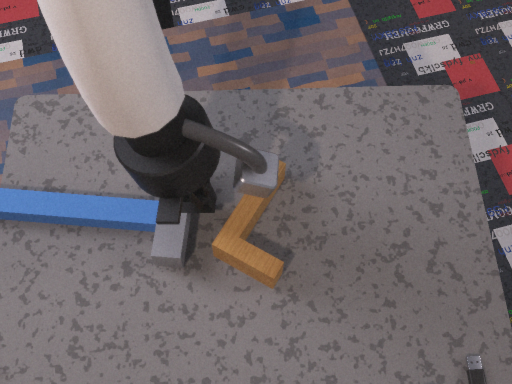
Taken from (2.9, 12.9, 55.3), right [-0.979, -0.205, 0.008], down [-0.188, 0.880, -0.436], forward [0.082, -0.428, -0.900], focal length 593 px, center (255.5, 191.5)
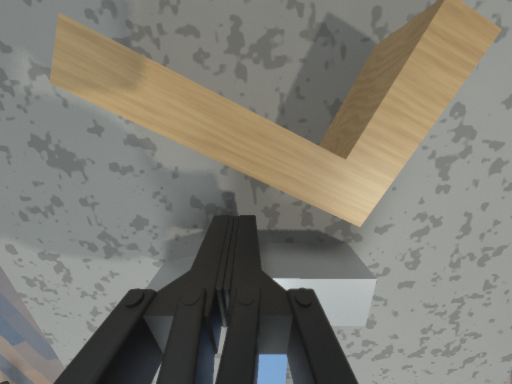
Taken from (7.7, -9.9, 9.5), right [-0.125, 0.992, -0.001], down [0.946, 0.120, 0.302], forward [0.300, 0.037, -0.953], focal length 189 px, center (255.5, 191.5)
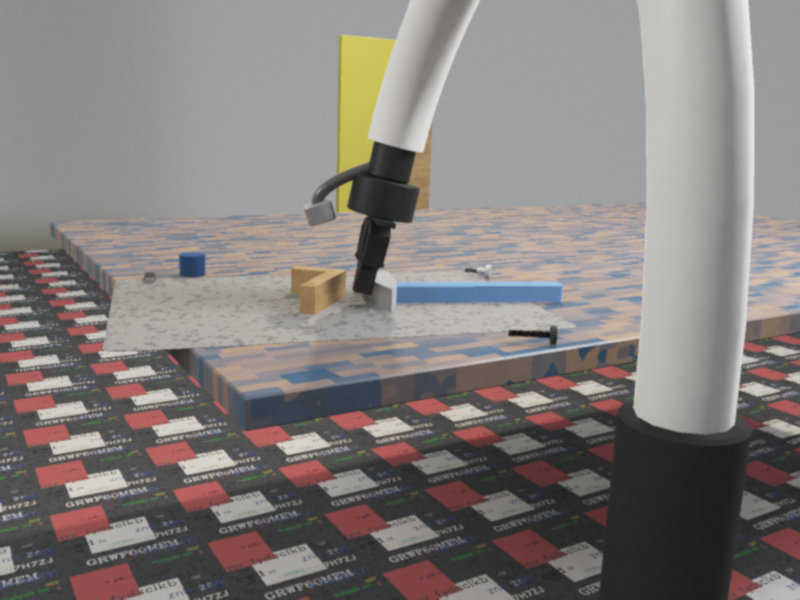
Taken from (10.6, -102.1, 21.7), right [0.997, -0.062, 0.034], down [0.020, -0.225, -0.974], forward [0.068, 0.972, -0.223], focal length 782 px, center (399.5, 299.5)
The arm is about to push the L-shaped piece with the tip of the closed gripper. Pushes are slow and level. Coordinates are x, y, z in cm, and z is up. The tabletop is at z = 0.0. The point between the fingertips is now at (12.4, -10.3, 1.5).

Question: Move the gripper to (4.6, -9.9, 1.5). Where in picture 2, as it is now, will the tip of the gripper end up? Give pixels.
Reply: (266, 42)

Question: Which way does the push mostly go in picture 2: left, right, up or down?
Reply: up

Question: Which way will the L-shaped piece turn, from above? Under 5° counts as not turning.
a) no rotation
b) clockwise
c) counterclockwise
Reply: b
